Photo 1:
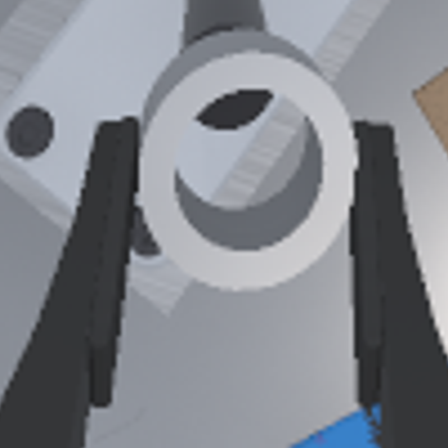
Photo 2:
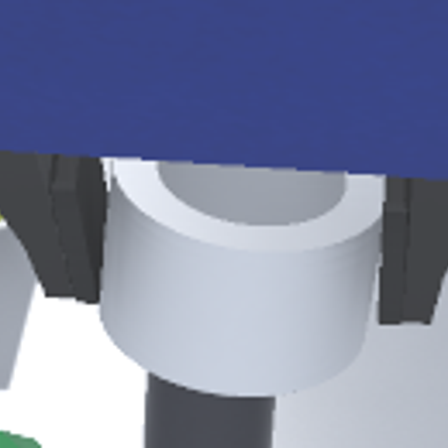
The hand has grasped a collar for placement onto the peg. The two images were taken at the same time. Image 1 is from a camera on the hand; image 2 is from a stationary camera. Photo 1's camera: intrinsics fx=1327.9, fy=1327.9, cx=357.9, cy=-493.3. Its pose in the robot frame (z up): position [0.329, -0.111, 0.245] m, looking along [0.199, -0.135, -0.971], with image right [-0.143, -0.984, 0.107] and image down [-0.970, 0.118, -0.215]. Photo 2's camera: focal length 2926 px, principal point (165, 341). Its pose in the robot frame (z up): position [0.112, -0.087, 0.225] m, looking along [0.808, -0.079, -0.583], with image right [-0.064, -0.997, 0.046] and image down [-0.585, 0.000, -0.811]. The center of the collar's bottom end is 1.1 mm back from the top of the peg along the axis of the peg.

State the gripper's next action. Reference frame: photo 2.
Tilt the collar's tail end 3° left, pivoting on its leading end. Shift the collar 5.5 mm farther from the camera. Then slide it straight on.
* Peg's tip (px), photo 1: (227, 76)
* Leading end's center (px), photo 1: (238, 134)
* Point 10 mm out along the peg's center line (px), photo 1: (228, 97)
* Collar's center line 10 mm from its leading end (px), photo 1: (246, 159)
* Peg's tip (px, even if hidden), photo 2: (218, 288)
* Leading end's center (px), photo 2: (231, 318)
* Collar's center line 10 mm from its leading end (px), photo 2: (246, 211)
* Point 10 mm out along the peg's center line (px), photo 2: (225, 182)
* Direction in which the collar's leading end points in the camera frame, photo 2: [-0.10, 0.80, 0.59]
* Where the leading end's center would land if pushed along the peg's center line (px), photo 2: (230, 329)
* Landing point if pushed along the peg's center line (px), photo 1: (238, 132)
